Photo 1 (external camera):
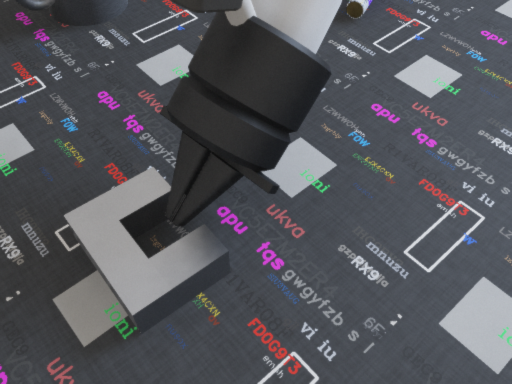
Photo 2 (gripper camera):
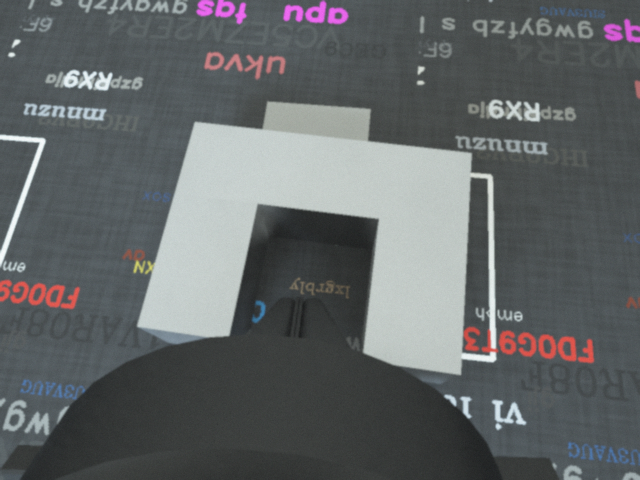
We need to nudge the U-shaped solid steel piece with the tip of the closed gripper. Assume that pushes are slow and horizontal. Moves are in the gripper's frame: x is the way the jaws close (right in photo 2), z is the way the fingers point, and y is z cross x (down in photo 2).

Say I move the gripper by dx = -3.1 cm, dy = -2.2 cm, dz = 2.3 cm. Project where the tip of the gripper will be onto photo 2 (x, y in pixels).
(199, 200)

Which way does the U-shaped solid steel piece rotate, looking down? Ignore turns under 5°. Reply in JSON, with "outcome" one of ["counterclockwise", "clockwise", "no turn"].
{"outcome": "clockwise"}
